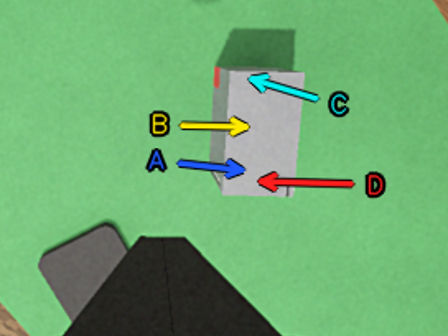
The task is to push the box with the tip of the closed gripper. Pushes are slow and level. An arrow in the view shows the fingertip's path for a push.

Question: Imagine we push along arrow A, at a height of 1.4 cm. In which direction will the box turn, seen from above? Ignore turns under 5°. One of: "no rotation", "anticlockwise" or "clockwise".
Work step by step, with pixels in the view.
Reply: The push goes from [180, 163] to [241, 170].
In the view, it goes mostly right.
The center of mass is at [250, 126]. Projected to the push's height, it's at [245, 122].
The push's line passes below the center of mass.
Pushing right, below the center of mass, turns it counterclockwise.
Answer: anticlockwise
